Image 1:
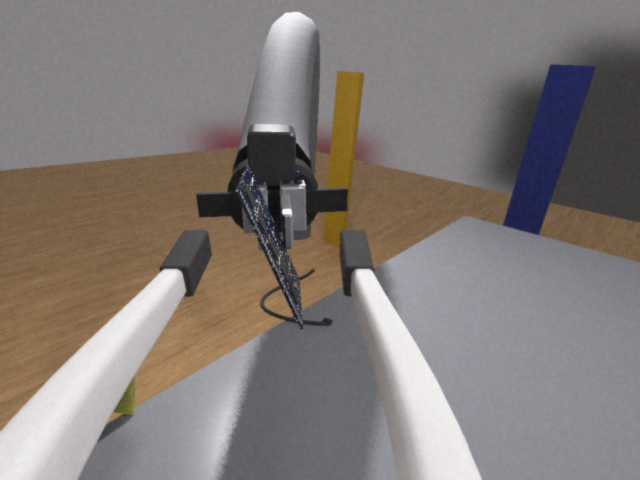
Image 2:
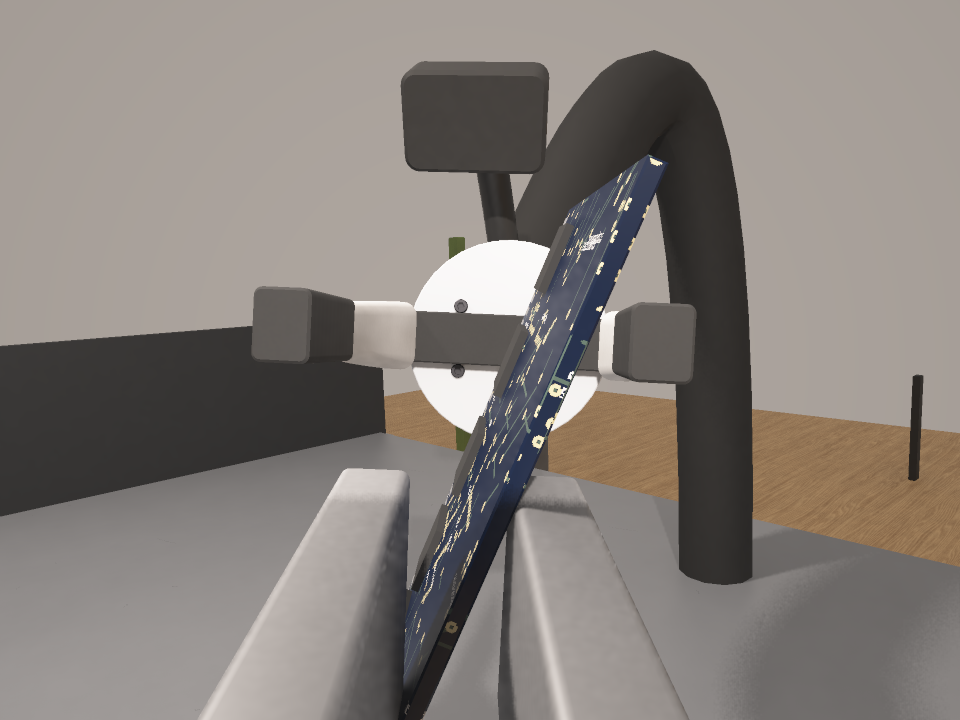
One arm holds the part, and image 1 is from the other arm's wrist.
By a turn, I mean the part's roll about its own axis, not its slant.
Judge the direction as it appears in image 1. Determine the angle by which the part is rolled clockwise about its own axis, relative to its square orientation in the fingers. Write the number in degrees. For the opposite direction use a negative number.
-20

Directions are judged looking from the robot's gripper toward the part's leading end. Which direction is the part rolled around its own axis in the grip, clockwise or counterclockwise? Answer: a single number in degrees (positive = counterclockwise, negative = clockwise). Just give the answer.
-20

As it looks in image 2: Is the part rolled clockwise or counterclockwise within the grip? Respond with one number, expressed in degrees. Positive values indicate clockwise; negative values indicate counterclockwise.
20
